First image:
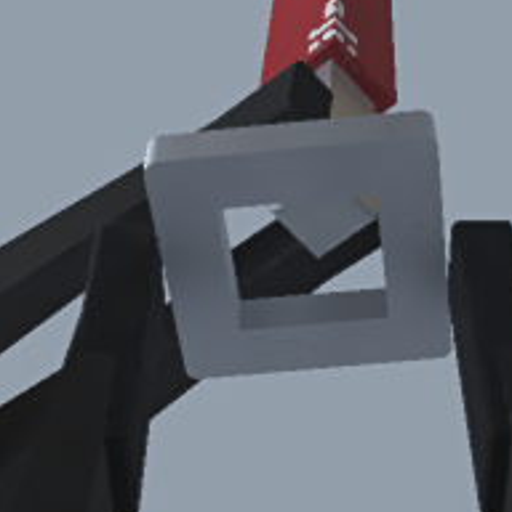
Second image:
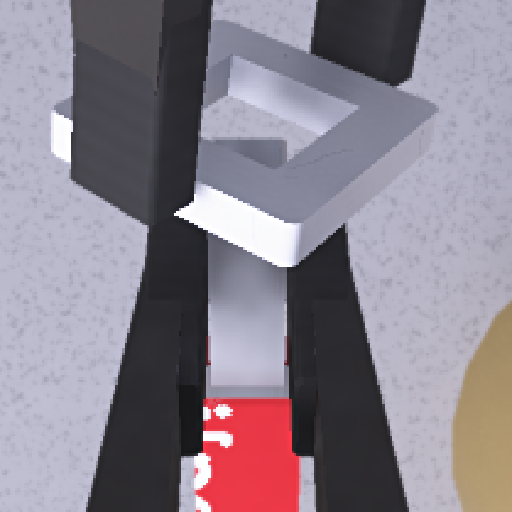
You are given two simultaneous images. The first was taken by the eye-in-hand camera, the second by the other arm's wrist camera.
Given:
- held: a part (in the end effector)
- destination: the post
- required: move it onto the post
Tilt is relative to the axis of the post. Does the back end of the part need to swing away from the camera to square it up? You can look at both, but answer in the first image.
No
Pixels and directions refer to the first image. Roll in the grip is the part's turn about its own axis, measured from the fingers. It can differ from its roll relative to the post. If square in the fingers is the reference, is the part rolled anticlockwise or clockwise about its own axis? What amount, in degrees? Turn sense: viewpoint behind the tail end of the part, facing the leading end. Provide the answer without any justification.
6 degrees anticlockwise
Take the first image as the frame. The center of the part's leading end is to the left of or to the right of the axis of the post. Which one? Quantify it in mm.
1.8 mm left
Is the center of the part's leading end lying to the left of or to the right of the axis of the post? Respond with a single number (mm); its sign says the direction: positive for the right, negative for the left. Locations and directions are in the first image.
-1.8
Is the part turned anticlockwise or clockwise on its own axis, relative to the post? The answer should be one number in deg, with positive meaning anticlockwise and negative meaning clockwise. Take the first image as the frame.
-34
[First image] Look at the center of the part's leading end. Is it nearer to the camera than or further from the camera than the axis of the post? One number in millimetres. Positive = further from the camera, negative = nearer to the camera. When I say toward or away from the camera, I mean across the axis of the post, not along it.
1.7
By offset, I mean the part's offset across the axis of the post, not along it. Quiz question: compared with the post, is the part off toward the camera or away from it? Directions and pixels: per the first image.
Away from it
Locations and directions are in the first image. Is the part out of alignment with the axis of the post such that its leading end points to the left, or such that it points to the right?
left
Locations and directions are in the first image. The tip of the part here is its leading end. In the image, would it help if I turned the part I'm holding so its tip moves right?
Yes
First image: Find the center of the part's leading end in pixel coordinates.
[304, 235]
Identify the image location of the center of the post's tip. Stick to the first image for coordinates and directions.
[322, 214]
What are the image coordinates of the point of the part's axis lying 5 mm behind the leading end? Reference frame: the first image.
[304, 263]
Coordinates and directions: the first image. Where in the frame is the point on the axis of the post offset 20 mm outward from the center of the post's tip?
[317, 315]
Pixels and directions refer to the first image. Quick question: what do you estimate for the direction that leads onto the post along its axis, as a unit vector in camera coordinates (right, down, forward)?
[0.04, -0.47, 0.88]
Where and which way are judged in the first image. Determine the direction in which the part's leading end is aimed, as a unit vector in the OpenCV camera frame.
[0.00, -0.56, 0.83]
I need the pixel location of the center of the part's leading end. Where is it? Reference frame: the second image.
[246, 149]
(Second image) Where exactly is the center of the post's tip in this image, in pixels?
[247, 155]
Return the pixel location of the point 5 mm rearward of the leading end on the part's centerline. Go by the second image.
[251, 110]
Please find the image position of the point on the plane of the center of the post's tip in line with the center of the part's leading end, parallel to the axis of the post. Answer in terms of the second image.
[246, 166]
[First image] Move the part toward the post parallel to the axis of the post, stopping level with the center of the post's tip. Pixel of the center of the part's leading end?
[305, 226]
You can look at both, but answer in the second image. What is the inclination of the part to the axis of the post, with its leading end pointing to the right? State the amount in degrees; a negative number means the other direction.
-6
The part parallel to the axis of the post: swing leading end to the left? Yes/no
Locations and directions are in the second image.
no
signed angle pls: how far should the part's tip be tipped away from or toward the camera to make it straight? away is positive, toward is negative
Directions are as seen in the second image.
-2°
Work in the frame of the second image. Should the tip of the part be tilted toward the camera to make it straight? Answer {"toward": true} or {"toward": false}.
{"toward": true}
